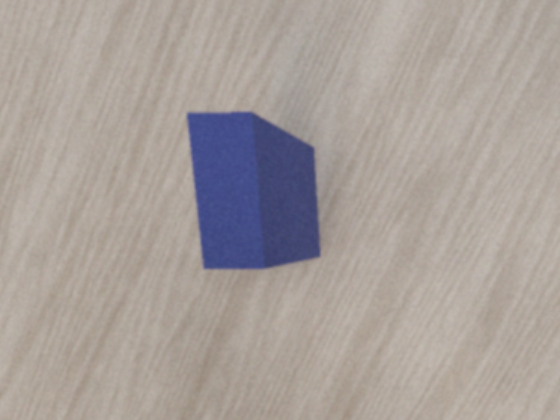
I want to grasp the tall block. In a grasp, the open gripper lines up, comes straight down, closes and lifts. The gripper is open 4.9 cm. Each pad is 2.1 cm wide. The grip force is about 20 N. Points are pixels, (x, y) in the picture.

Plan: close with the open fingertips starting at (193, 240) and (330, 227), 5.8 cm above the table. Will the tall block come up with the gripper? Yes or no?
Yes
